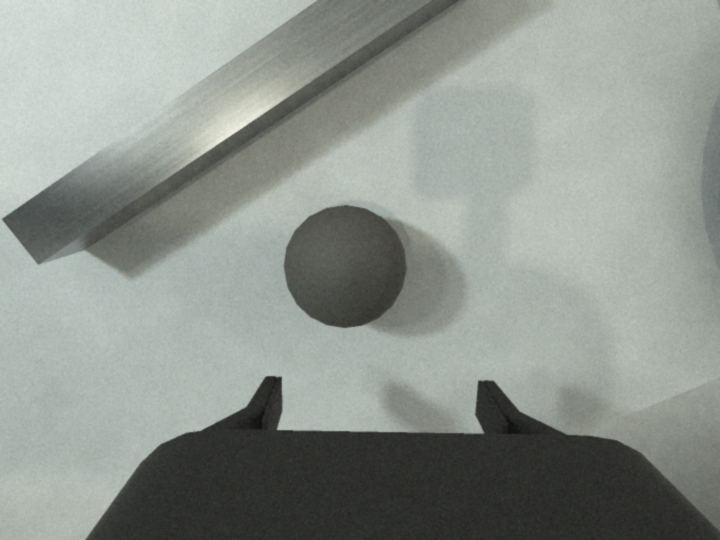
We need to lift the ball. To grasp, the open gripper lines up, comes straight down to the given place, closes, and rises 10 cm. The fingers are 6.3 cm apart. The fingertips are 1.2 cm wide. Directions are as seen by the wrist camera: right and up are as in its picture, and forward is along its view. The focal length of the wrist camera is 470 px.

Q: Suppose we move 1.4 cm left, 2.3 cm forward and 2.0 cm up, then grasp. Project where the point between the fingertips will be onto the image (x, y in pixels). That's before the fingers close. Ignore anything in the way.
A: (339, 325)

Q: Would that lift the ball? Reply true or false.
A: false
